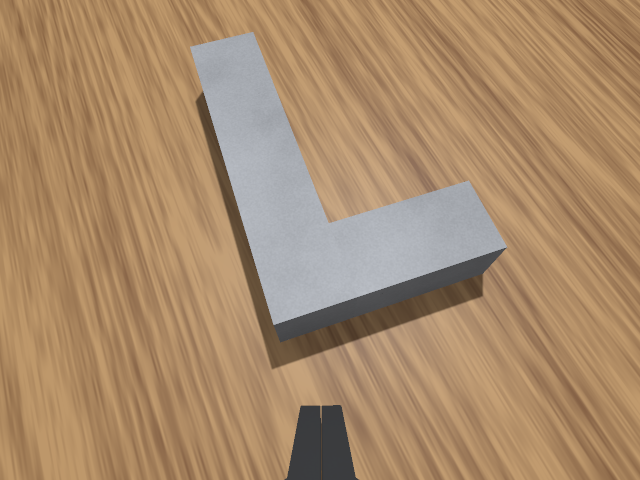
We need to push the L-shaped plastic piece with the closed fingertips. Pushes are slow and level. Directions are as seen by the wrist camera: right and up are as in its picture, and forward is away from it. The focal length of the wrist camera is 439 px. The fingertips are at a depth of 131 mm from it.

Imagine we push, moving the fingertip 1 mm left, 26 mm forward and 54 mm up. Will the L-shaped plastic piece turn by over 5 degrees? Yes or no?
No

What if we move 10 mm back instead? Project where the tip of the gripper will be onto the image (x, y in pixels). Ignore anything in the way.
(321, 436)
